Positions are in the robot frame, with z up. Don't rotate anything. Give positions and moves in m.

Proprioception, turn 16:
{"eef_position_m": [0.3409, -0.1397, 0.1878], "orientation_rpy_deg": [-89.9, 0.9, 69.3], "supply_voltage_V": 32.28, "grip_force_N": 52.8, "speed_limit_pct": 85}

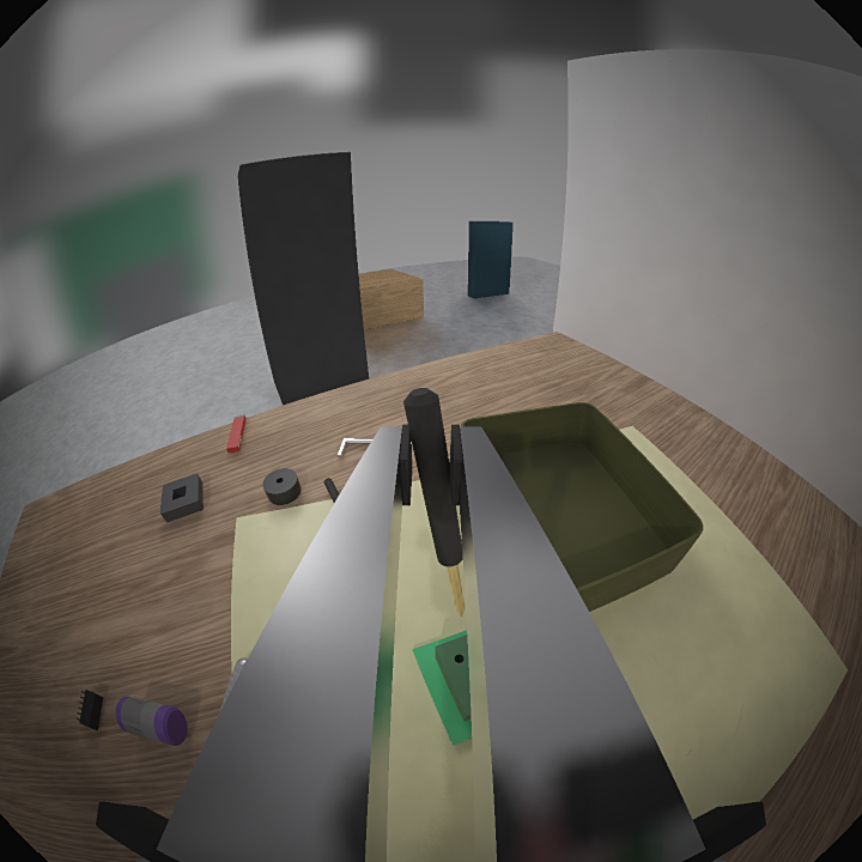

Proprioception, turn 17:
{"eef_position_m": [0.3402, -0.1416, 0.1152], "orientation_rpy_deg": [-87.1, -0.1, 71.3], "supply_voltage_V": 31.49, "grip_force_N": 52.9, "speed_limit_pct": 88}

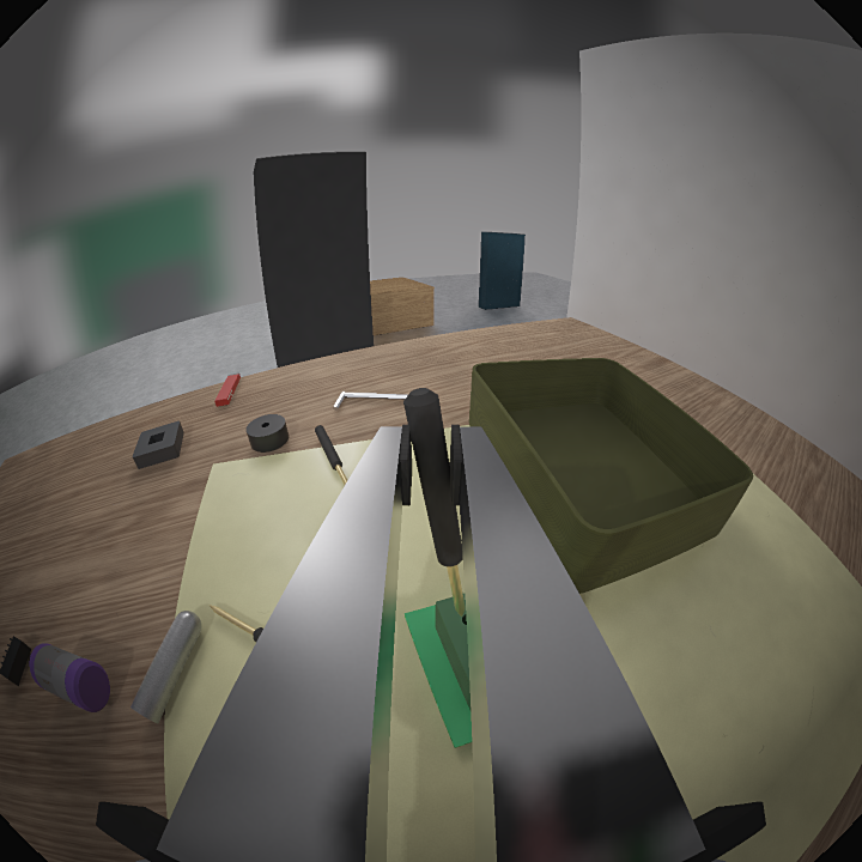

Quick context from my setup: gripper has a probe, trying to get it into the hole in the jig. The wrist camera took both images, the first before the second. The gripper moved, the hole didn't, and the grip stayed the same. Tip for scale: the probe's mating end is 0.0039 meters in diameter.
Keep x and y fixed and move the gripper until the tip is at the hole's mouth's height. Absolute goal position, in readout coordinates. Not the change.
[0.3402, -0.1416, 0.1082]
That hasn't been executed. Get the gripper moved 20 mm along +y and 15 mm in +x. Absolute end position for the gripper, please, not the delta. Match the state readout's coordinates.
[0.3552, -0.1216, 0.1152]
